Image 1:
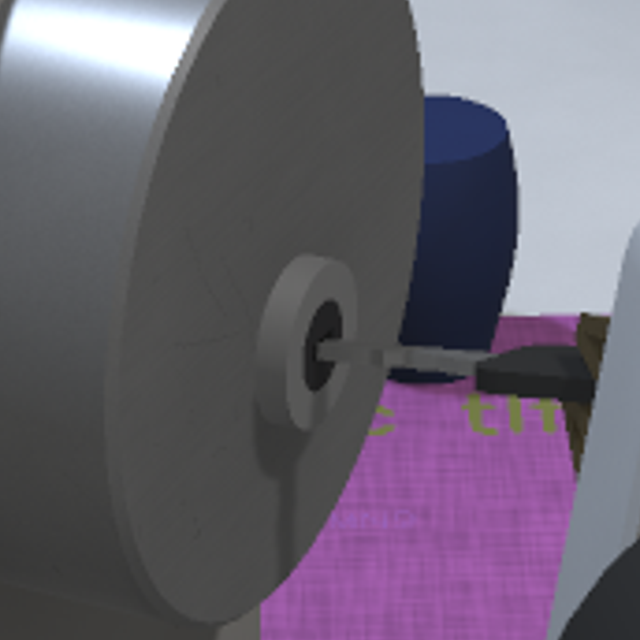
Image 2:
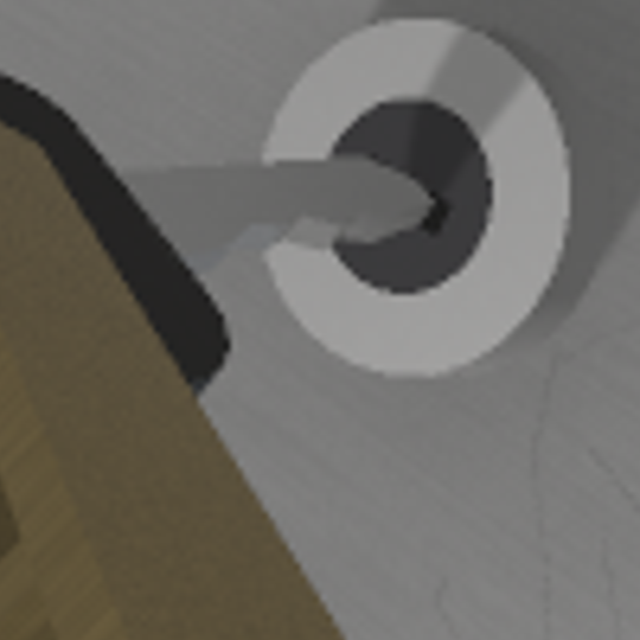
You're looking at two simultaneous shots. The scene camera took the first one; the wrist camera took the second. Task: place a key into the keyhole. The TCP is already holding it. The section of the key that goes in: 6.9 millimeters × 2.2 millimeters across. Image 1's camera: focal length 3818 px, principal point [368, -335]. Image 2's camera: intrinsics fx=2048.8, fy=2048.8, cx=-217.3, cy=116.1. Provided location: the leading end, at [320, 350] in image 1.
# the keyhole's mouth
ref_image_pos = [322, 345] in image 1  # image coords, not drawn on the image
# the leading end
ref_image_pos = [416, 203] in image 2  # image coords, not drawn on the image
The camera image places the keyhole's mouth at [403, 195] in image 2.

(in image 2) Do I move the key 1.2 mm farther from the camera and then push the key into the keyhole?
Not yet. Tilt the key's back end 6.8° up in the image and 2.3° closer to the camera, pivoting on its leading end. Roll it 17.3° counterclockwise, as seen from its back end. Then make that move, and push it straight in.
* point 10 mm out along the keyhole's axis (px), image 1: [388, 359]
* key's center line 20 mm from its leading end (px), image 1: [453, 362]
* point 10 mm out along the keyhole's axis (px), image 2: [310, 185]
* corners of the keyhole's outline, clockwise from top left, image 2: [370, 154], [453, 204], [437, 237], [355, 186]
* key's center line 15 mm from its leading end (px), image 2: [262, 216]
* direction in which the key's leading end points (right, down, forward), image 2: [0.80, -0.03, 0.60]
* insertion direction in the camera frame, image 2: [0.77, 0.09, 0.63]
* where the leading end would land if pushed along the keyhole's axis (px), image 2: [418, 203]
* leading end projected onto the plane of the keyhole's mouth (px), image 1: [318, 349]
